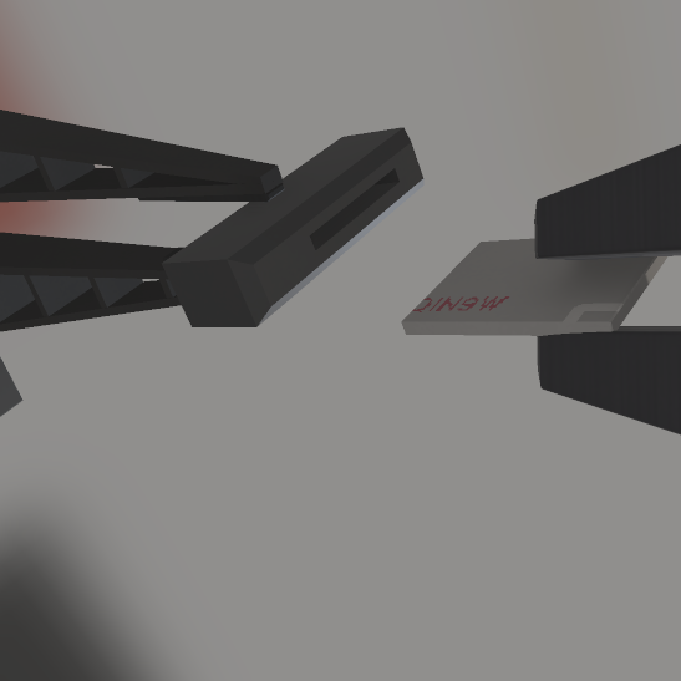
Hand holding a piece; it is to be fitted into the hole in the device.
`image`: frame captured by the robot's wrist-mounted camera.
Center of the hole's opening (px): (357, 207)
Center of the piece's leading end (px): (444, 285)
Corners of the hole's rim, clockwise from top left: (309, 235), (394, 167), (399, 181), (315, 250)
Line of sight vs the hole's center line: 51°
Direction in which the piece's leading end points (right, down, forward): [-0.80, 0.01, 0.60]
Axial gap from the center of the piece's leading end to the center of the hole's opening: 15 mm
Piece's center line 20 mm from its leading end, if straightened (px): (564, 281)
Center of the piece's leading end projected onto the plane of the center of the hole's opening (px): (363, 288)
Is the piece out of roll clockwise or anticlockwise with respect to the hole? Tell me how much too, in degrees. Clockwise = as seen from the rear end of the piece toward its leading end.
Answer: 0°
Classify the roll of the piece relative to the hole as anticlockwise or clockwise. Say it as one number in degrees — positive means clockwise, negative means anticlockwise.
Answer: 0
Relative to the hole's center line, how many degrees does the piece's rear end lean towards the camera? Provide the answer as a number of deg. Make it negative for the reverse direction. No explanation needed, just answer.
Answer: 1
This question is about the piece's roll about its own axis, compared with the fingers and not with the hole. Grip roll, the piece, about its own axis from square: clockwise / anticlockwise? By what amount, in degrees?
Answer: 30° anticlockwise
